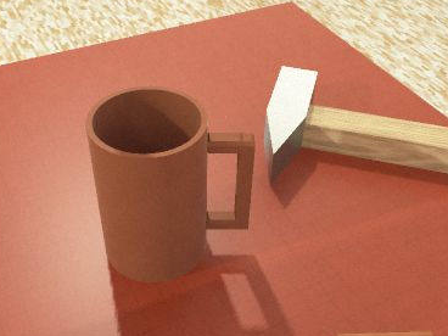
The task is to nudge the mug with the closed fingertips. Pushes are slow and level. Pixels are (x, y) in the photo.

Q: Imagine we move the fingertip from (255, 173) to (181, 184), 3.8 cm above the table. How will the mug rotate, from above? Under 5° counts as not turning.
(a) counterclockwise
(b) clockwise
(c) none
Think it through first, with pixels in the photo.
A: In the photo, it goes mostly left.
The center of mass is at (163, 193). Projected to the push's height, it's at (163, 203).
The push's line passes above the center of mass.
Pushing left, above the center of mass, turns it counterclockwise.
Answer: a
